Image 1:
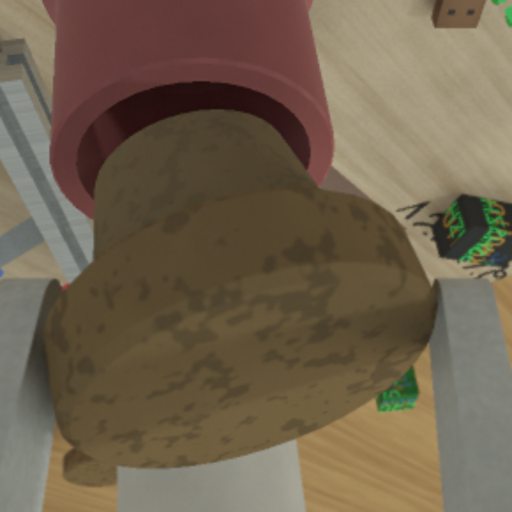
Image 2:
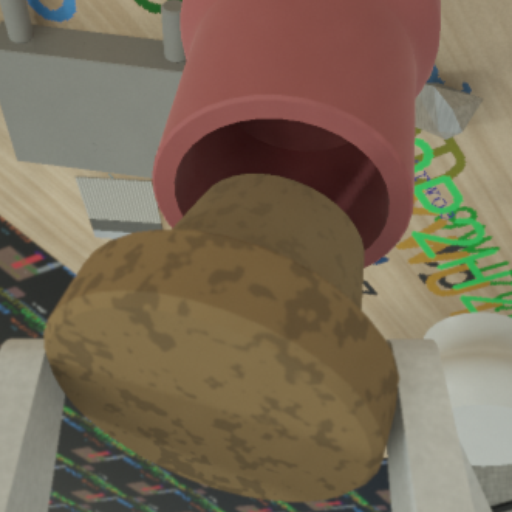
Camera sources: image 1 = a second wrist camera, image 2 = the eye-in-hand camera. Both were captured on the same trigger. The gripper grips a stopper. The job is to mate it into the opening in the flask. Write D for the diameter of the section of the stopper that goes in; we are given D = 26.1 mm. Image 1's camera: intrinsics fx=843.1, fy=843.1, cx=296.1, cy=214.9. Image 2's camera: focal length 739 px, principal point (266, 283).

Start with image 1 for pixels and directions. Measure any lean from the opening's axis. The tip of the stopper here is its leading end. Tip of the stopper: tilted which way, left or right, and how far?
10° to the left
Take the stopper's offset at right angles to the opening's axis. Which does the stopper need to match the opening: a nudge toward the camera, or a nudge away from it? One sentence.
It needs a nudge away from the camera.
